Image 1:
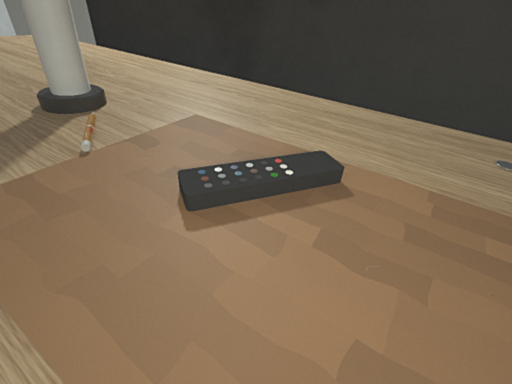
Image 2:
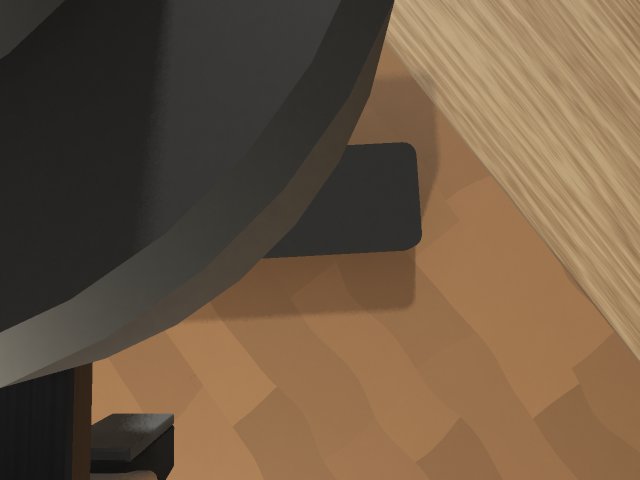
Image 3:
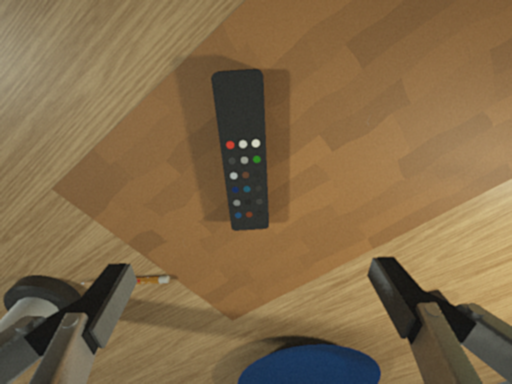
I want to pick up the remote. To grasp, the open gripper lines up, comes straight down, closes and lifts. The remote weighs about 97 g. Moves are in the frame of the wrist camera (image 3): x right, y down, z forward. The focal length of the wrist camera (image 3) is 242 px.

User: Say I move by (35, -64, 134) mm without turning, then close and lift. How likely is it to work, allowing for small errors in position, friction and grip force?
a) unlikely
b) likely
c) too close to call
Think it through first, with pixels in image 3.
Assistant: Open fingertips: (236, 163) and (341, 161)
Their height above the table: 11 mm
Way in: a finger hits the remote at (234, 160).
Answer: a
